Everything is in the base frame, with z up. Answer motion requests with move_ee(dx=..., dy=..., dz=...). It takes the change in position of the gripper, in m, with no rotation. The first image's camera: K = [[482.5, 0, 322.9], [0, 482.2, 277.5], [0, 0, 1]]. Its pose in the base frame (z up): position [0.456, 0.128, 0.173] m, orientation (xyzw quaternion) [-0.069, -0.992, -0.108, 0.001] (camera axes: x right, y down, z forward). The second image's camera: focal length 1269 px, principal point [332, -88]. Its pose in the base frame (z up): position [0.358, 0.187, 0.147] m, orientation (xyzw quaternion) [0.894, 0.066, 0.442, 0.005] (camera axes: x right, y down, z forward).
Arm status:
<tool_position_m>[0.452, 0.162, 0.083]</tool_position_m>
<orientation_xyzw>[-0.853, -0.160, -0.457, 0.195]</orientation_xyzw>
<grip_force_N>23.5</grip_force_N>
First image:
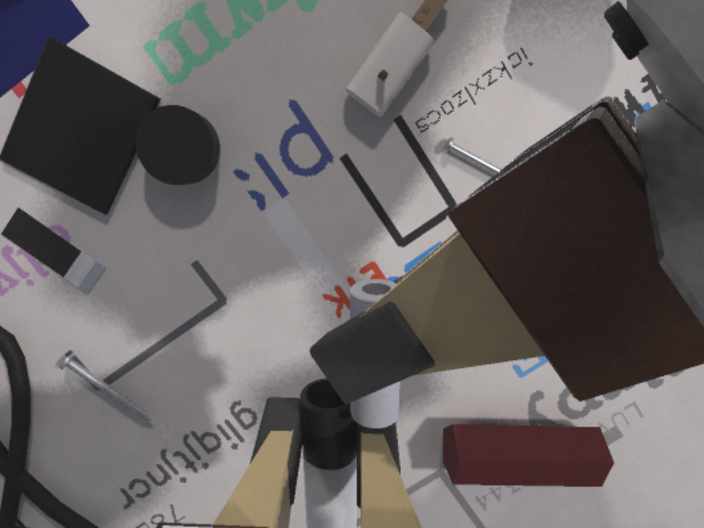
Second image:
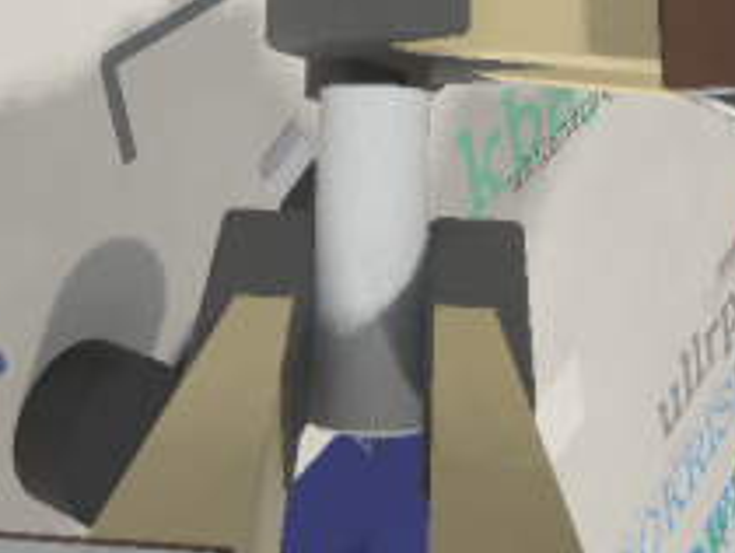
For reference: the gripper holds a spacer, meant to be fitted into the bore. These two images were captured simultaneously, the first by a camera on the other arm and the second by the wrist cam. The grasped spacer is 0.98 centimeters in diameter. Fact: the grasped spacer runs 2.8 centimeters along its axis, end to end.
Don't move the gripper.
move_ee(dx=0.000, dy=0.000, dz=0.000)
